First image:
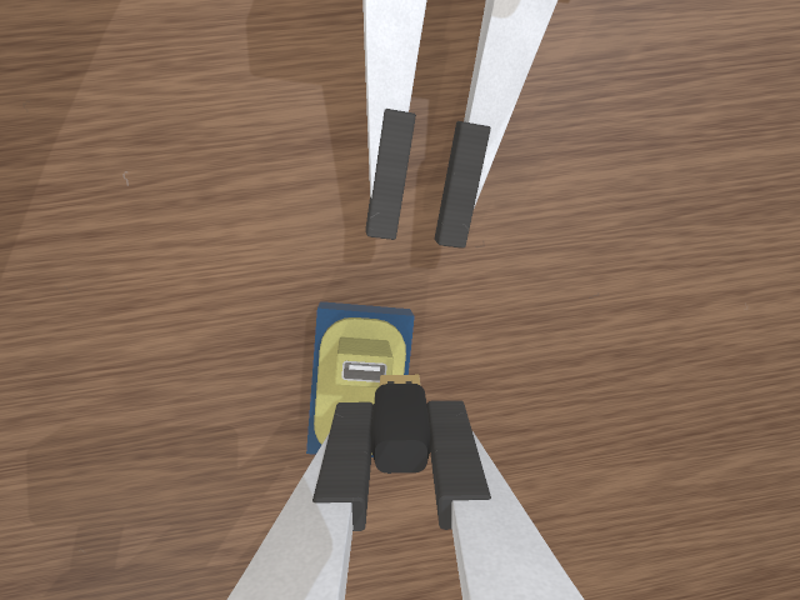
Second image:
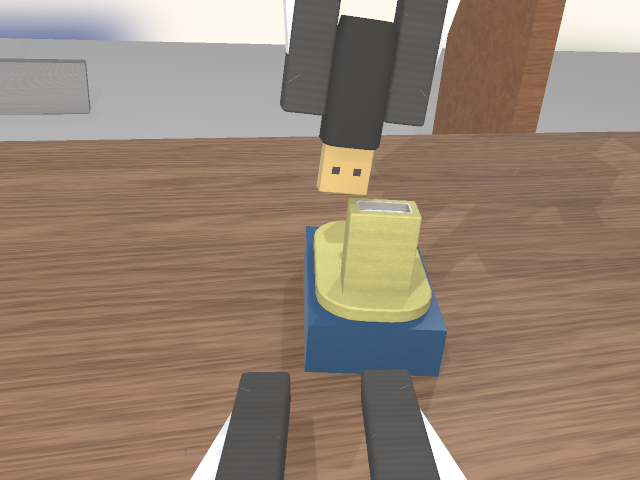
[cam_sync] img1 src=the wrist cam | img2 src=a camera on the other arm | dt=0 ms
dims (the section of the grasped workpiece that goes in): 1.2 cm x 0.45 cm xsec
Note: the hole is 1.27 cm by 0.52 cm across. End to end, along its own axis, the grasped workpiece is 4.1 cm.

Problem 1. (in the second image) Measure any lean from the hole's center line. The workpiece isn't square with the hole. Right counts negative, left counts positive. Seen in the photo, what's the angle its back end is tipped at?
-3°
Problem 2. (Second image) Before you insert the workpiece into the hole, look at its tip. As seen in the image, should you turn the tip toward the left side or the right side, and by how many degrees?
The right side, 3 degrees
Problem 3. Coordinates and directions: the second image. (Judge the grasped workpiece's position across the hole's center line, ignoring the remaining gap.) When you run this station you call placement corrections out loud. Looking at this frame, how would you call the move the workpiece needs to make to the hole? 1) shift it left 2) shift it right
2
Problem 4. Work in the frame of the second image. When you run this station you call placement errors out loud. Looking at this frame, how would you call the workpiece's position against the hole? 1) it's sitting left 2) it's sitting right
1
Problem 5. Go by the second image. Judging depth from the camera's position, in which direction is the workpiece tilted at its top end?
Away from the camera's position
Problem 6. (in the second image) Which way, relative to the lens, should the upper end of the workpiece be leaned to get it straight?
Toward the lens
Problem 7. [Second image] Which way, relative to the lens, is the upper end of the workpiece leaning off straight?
Away from the lens
